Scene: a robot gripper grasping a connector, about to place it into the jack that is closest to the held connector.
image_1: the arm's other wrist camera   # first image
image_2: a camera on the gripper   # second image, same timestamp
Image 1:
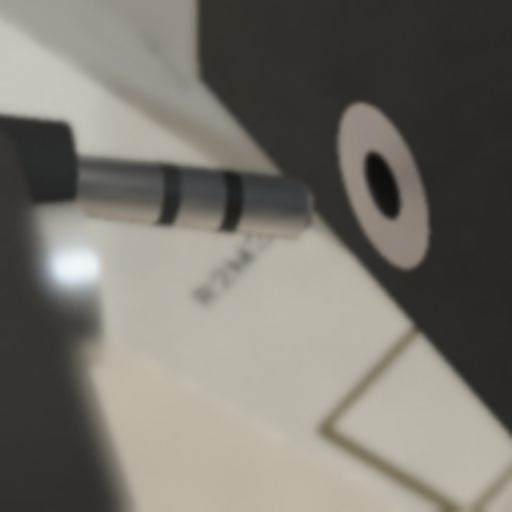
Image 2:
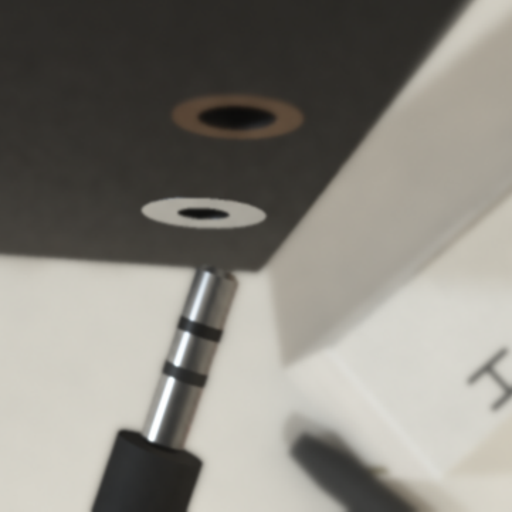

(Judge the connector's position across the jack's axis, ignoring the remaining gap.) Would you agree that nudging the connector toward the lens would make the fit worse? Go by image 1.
No
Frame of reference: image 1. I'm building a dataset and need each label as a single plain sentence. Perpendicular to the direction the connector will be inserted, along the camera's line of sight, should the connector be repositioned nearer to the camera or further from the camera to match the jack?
It should be repositioned nearer to the camera.
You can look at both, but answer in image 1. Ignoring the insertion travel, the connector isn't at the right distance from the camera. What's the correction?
Bring it closer to the camera.
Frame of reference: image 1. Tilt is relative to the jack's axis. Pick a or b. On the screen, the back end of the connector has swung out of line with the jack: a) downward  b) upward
b
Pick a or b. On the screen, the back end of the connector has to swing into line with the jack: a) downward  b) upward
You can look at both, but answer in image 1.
a
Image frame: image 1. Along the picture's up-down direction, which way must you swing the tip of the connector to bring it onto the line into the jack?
Upward
